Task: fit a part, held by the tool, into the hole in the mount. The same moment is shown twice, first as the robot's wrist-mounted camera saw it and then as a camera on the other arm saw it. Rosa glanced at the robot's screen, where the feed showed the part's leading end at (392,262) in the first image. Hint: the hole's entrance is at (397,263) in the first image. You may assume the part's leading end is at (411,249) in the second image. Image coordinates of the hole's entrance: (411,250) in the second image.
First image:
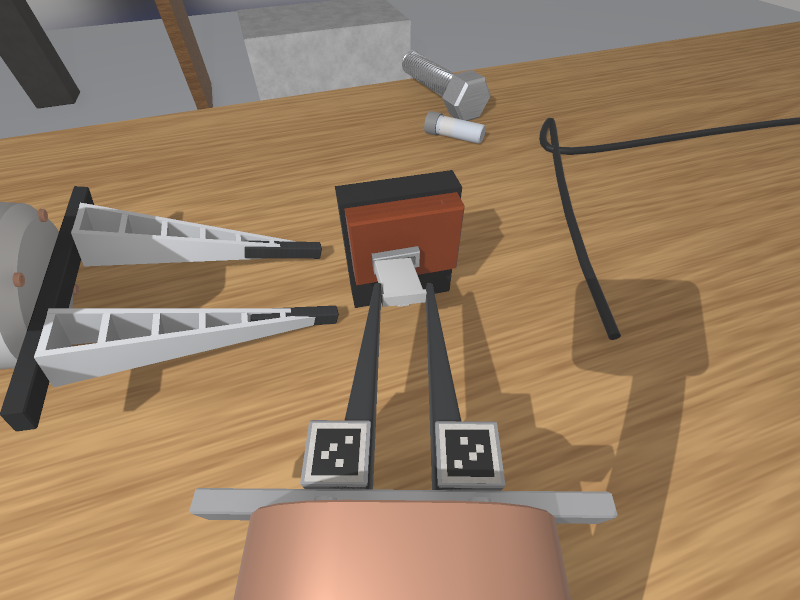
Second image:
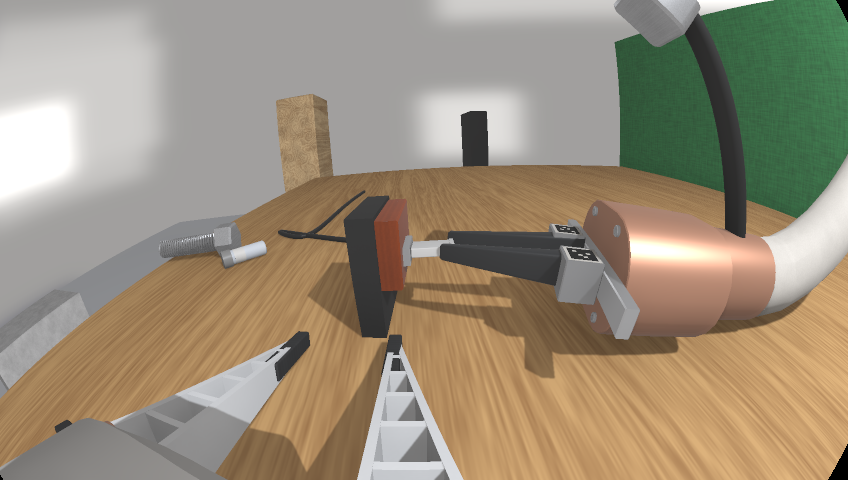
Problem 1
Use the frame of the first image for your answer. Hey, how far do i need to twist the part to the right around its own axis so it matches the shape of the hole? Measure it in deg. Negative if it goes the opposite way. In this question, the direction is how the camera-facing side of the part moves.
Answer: -7
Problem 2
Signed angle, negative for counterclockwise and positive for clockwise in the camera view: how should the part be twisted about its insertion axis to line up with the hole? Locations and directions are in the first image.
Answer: -7°
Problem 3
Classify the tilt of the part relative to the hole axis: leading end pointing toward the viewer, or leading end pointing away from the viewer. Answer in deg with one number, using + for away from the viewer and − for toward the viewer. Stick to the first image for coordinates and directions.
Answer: 1
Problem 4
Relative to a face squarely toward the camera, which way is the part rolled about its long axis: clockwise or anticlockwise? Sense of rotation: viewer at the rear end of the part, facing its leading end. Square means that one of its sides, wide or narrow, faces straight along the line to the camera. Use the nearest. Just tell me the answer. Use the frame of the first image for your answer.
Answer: Clockwise
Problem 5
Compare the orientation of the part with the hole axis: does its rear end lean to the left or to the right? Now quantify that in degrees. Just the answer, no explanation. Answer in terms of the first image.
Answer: Right, 1°
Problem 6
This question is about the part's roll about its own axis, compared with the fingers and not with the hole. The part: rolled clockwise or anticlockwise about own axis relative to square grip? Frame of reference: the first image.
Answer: Clockwise
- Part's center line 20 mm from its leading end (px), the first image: (404,298)
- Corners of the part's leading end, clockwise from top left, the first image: (374,260), (411,257), (409,265), (374,268)
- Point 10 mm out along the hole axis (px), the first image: (402,281)
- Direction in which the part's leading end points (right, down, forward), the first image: [-0.23, -0.73, 0.65]
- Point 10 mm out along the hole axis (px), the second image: (431,249)
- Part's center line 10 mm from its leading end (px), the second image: (432,248)
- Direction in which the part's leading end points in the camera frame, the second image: [-1.00, 0.06, 0.06]
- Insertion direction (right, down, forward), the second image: [-1.00, 0.04, 0.07]
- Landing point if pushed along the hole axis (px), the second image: (411,249)
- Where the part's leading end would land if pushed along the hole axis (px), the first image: (392,262)
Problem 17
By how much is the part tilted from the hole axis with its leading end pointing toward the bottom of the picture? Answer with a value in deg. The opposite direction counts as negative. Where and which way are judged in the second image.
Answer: 1
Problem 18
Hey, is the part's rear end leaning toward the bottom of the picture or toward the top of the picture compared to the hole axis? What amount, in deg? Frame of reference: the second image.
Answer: Up, 1°
